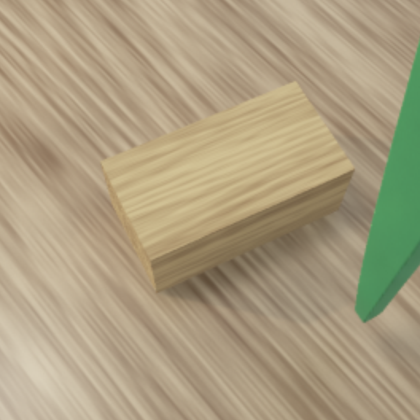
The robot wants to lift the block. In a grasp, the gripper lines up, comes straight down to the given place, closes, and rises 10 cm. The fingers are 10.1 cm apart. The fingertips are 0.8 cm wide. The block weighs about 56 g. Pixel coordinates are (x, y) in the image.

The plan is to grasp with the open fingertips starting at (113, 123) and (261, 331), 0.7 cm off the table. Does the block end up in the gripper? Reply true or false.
true
